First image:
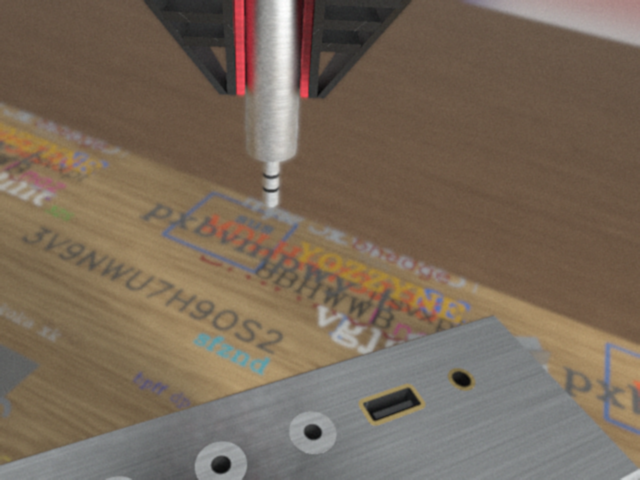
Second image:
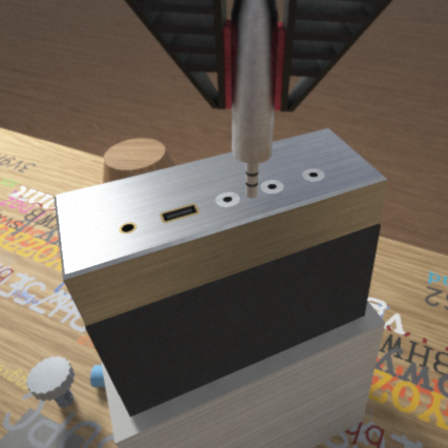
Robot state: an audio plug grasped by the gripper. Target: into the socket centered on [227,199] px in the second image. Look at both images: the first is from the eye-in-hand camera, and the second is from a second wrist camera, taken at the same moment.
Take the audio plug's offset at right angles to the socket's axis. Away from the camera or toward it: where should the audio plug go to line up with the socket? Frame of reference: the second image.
Away from it
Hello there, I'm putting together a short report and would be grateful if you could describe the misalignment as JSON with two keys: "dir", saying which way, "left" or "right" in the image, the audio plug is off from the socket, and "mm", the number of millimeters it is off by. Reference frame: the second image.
{"dir": "right", "mm": 8.0}
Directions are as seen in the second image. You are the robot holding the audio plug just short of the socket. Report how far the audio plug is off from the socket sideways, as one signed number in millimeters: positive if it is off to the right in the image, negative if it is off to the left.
+8.0 mm
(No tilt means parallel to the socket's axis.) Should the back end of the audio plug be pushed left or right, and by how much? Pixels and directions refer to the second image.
Left, 4°
